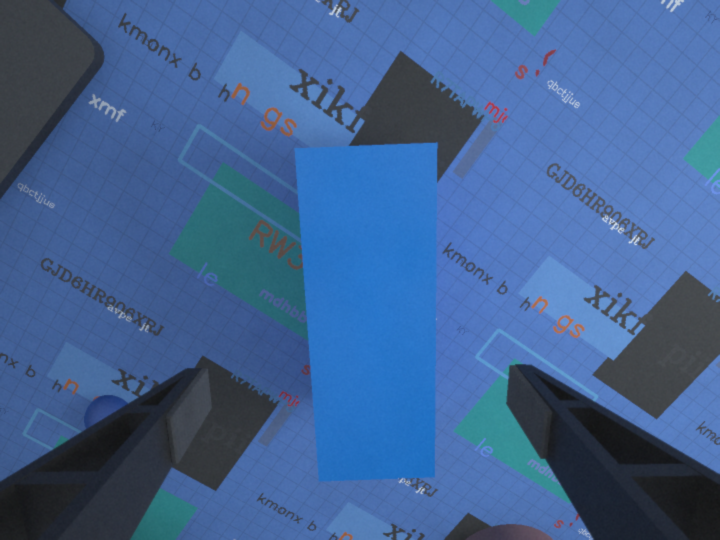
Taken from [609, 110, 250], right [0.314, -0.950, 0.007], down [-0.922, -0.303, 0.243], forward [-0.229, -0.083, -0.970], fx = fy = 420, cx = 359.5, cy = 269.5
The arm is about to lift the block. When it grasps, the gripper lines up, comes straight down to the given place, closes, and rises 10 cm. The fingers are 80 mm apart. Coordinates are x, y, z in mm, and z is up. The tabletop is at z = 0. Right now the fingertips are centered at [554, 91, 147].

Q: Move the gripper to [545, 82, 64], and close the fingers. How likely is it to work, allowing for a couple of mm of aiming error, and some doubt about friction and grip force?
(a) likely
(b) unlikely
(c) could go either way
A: a
